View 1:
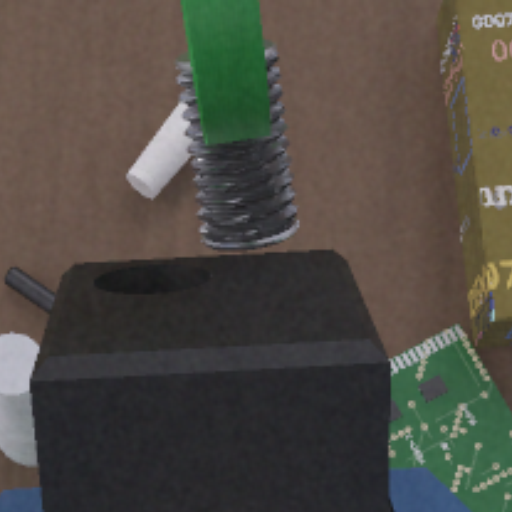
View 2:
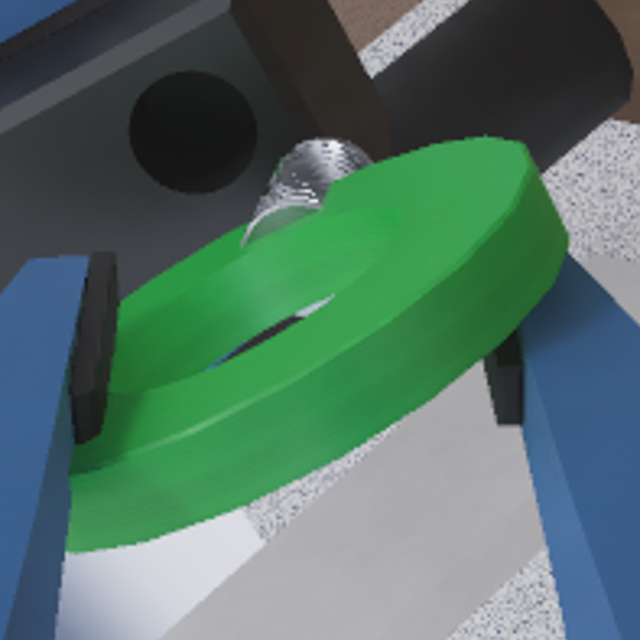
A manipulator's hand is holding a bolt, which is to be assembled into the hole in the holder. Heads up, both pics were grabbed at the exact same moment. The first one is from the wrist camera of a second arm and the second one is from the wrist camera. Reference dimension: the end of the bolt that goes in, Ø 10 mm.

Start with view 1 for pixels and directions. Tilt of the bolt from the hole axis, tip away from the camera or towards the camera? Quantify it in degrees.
Away, 4°
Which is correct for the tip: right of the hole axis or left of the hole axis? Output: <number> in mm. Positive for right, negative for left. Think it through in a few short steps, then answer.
Tip at (250, 235), hole at (152, 278)
Gap along the axis ≈ 1.7 mm
Pushed straight in, it lands at (251, 253)
Its miss has a component of 99.4 px right
Scale that way ≈ 10.39 px/mm
Offset = 99.4 / 10.39 = 9.6 mm
Answer: 9.6
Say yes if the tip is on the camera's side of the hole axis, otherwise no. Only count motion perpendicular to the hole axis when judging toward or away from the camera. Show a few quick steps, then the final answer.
View 1: tip at (250, 235), hole at (152, 278)
View 2: tip at (329, 190), hole at (193, 133)
Let g be the gap along the axis, d the offset away from view 1's camera, and s the offset to the right in view 1
s ≈ 9.6 mm
In view 1 it looks 3.5 mm out along the axis: 0.97 g + 0.24 d - 0.01 s = 3.5
In view 2 it looks 12.5 mm across the axis (right is positive): 0.74 d + 0.68 s = 12.5
Solving: g = 1.7 mm, d = 8.1 mm
Answer: No
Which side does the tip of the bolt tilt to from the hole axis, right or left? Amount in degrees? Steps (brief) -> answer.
Tip at (250, 235)
20 mm back along its center line: (221, 22)
If it were straight, that would be at (242, 18)
The difference has a component of 22.0 px left
At about 10.89 px/mm, that's 22.0 / 10.89 = 2.0 mm
Its back end leans asin(2.0 / 20) = 6° that way, so its tip points right
Answer: Right, 6°
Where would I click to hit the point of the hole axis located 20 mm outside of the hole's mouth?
(137, 53)
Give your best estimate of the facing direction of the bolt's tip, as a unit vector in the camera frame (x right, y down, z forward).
[0.15, 0.85, 0.50]
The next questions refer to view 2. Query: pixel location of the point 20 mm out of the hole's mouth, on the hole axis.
(173, 222)
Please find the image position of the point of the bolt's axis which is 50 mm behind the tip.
(225, 439)
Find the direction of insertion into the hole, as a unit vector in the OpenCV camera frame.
[0.03, -0.48, 0.88]
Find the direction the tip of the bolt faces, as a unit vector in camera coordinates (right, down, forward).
[0.14, -0.43, 0.89]
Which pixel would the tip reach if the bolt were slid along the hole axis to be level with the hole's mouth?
(329, 182)
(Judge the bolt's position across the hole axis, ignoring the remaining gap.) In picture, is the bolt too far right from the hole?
Yes
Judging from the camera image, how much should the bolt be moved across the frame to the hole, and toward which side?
12.3 mm toward the left
